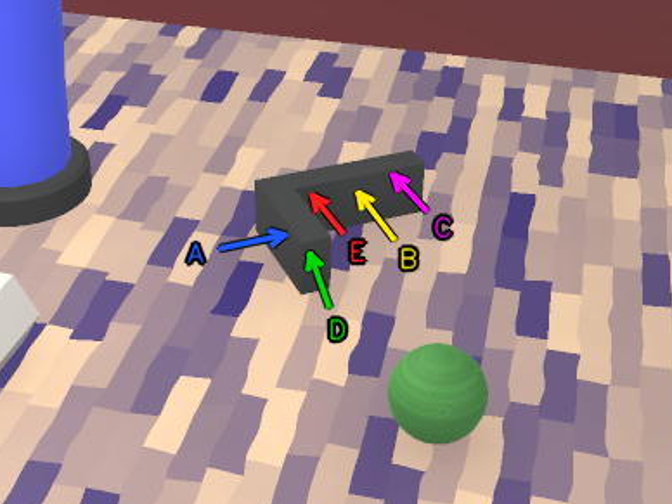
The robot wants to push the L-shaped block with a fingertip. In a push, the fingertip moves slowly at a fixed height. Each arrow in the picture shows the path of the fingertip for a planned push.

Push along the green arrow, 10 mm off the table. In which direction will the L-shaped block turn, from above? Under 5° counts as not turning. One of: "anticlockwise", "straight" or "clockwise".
clockwise
